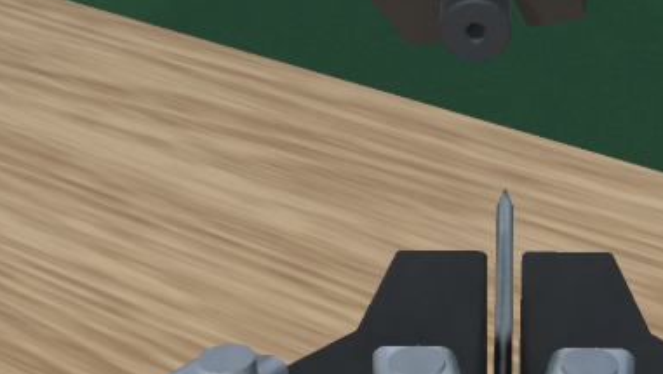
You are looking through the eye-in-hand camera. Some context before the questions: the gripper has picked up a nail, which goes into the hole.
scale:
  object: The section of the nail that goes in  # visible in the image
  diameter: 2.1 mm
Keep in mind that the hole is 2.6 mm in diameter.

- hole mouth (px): (475, 32)
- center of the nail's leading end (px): (505, 189)
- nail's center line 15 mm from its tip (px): (504, 282)
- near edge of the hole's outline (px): (475, 24)
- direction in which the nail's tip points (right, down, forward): [0.02, -0.80, 0.60]
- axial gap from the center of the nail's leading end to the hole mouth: 32 mm
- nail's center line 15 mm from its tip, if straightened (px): (507, 279)
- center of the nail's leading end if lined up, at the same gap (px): (475, 184)
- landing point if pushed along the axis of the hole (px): (501, 38)
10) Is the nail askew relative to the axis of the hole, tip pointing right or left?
right
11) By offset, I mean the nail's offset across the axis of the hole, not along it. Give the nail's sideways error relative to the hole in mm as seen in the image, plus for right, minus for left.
+4 mm
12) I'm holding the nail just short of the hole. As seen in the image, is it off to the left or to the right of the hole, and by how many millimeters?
To the right, 4 mm
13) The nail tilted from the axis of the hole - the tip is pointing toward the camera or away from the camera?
toward
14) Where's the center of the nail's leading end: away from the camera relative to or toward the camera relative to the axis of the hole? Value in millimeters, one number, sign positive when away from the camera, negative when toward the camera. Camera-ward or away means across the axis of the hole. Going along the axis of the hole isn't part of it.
1
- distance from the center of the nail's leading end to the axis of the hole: 4 mm
